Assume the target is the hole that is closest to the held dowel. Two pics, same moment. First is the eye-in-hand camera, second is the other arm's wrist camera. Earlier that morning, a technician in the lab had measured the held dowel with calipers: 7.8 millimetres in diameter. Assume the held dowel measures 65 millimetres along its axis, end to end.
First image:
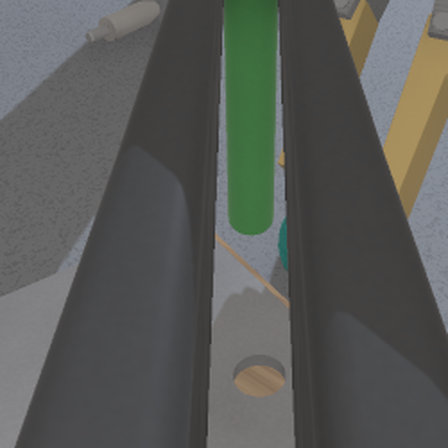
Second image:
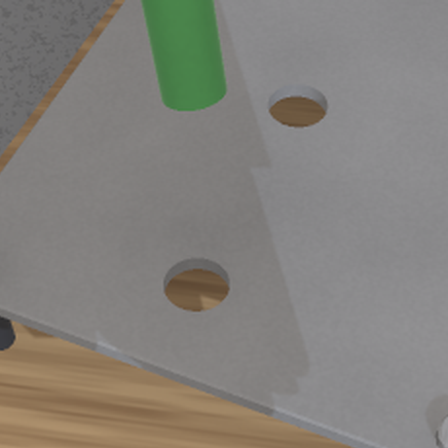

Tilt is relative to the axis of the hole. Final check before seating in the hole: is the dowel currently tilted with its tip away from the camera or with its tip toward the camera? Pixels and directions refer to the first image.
It is tilted with its tip 13.8° away from the camera.
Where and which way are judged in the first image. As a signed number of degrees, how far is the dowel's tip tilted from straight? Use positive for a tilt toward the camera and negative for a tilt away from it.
-13.8°
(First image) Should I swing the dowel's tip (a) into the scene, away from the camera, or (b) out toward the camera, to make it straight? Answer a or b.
b
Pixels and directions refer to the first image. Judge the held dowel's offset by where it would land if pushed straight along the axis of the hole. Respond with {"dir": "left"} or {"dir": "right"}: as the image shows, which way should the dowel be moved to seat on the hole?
{"dir": "right"}
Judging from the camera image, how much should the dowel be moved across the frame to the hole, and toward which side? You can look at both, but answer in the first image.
1.1 mm toward the right
